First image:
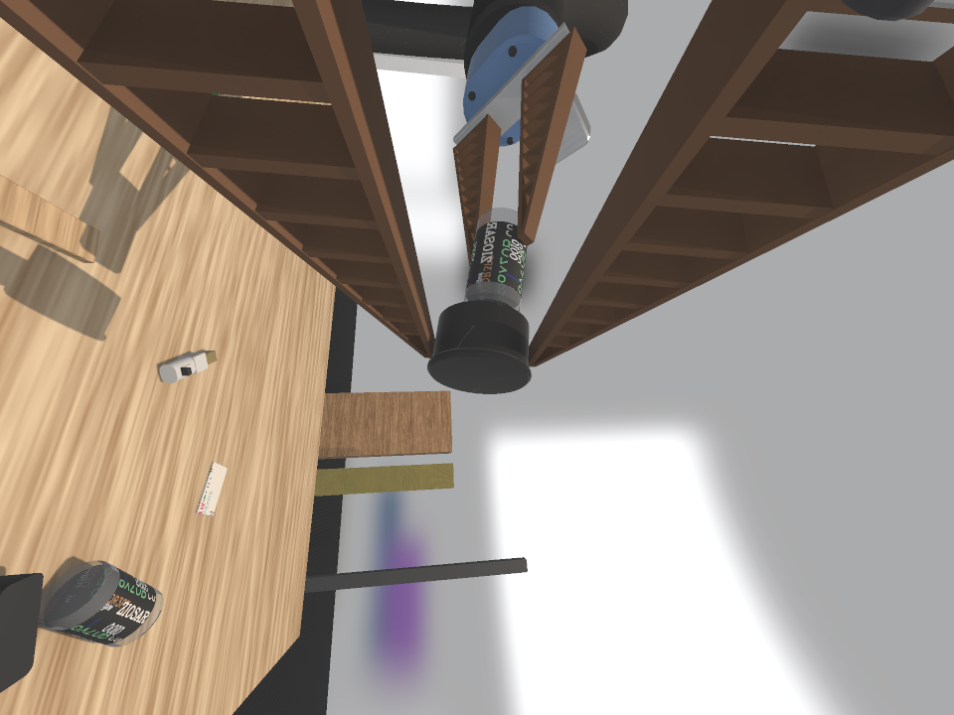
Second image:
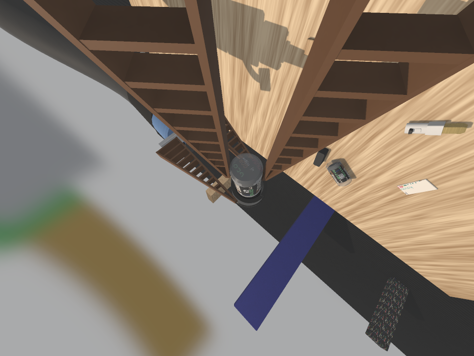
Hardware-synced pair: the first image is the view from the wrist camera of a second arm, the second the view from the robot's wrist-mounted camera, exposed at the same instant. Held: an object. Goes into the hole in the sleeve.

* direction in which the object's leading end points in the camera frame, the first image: [-0.15, 0.93, -0.33]
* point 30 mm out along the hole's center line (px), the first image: [488, 274]
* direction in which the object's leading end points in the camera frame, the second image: [0.12, 0.31, 0.94]
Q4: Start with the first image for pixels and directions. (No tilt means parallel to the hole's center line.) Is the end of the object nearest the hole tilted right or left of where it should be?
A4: left
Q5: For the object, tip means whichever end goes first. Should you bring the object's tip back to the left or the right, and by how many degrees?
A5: The right, 3°
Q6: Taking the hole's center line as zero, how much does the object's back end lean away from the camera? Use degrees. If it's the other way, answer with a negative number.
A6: -5
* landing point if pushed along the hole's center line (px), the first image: [489, 328]
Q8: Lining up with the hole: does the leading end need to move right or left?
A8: left
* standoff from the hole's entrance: 9.3 mm
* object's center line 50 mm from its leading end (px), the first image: [503, 226]
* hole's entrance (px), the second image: [249, 185]
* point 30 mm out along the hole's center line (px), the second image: [251, 177]
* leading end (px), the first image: [490, 311]
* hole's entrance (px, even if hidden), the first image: [483, 326]
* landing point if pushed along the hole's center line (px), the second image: [248, 187]
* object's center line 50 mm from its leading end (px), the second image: [245, 167]
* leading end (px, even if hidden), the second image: [248, 185]
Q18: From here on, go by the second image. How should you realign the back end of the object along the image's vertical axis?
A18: Tilt it down
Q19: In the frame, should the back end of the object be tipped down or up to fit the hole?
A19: down
